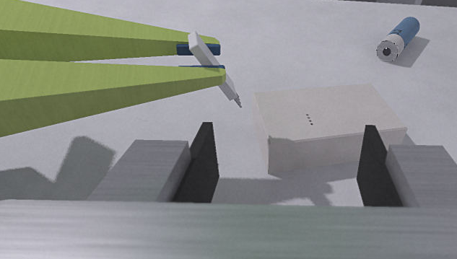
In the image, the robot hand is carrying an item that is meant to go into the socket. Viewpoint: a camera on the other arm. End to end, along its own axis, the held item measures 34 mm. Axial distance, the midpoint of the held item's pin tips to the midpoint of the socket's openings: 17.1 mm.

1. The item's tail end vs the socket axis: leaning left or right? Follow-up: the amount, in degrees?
left, 28°
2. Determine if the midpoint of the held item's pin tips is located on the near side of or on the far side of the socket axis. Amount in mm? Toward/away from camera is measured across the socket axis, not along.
near side, 14 mm
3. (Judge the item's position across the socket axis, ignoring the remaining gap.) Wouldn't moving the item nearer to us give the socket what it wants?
No
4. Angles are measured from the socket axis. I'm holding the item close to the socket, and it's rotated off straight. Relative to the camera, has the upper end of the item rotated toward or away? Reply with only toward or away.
toward
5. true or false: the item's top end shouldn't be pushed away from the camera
false
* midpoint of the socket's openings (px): (309, 119)
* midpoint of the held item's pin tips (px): (239, 101)
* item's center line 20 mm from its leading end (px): (214, 68)
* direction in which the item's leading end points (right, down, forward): [0.40, 0.56, 0.73]
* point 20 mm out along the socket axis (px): (315, 86)
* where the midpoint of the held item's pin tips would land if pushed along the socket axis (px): (240, 131)
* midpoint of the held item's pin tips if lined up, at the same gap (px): (314, 91)
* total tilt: 29°
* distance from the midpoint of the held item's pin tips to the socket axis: 36 mm
